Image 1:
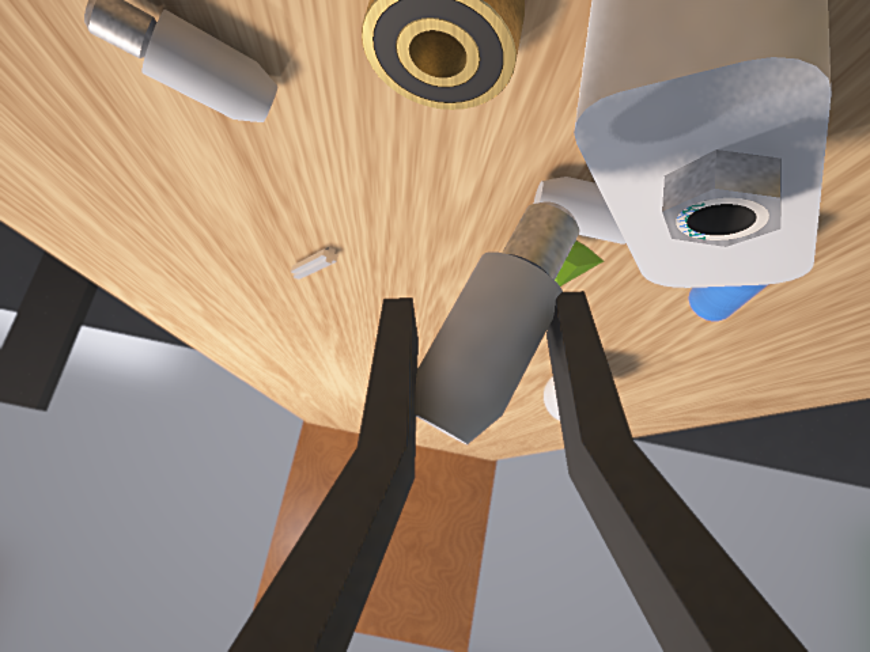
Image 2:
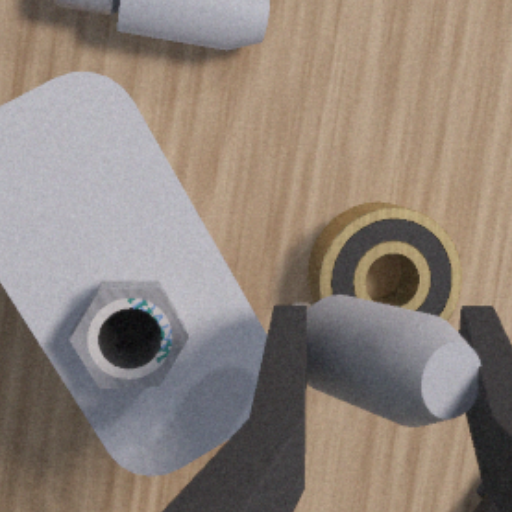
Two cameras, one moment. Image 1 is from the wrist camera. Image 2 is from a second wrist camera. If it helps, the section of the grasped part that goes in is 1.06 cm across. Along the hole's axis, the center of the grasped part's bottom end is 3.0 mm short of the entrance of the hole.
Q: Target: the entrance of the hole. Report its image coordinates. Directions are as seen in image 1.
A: (720, 220)

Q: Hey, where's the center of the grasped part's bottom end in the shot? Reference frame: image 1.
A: (556, 214)

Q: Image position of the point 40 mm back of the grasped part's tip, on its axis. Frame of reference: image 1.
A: (450, 408)

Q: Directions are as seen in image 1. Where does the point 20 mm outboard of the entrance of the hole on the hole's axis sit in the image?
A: (717, 326)

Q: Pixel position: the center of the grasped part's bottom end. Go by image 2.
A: (294, 330)

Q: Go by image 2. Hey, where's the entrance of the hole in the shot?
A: (130, 338)

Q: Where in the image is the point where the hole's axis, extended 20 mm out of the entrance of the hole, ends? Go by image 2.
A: (131, 369)

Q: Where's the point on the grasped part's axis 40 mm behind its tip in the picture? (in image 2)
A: (434, 375)

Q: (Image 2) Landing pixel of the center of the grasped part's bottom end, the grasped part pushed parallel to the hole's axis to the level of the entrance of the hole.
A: (291, 327)

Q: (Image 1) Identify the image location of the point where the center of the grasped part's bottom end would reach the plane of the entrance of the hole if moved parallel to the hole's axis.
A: (558, 200)

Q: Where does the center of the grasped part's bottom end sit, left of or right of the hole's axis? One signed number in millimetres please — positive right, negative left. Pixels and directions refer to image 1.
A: -28

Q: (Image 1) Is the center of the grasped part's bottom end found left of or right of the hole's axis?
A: Left

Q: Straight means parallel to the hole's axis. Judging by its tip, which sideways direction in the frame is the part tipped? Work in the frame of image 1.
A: Right
